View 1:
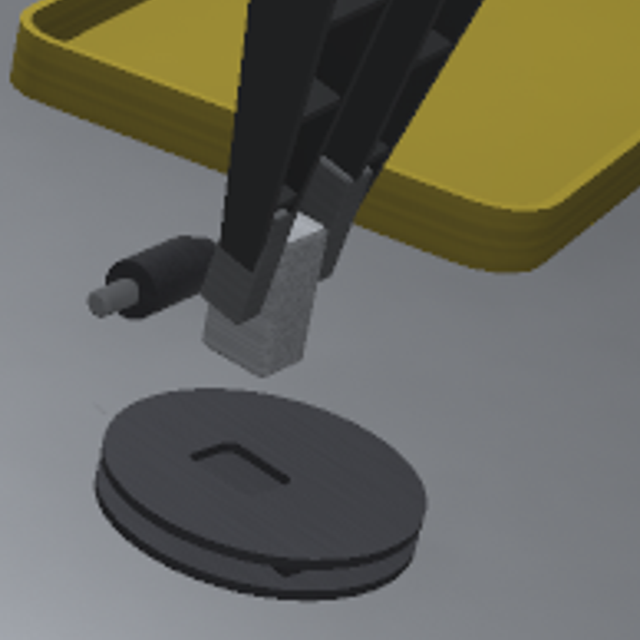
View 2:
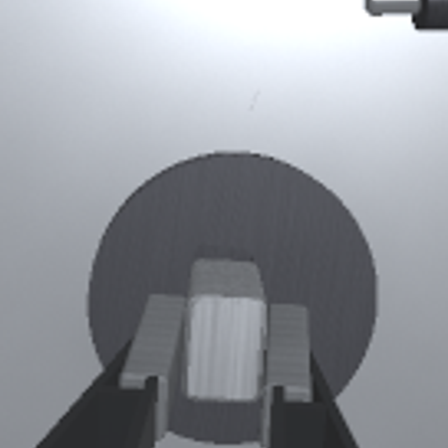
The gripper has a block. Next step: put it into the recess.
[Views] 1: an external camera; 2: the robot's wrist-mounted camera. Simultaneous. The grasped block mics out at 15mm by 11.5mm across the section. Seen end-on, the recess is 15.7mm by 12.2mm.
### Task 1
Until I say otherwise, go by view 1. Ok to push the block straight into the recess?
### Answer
No. Swing the block's tail end 2° right and 4° farther from the camera, pivoting on its tip. Roll it 4° clockwise, as seen from its tail end. Move the block 2.7 mm right. Then slide it straight in.
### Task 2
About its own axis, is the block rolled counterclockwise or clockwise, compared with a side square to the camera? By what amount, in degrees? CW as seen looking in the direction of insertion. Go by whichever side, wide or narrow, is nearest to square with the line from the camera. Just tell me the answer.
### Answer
Clockwise, 36°
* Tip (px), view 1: [251, 353]
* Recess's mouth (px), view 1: [240, 468]
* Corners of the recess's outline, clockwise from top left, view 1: [184, 455], [232, 439], [295, 481], [247, 497]
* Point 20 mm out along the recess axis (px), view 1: [263, 369]
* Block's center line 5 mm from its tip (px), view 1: [255, 328]
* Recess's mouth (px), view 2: [219, 285]
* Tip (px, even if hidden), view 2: [222, 302]
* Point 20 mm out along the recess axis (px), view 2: [228, 312]
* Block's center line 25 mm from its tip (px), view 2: [224, 347]
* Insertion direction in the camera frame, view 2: [-0.11, -0.01, 0.99]
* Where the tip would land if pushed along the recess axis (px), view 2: [212, 273]
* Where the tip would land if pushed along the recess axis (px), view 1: [225, 464]
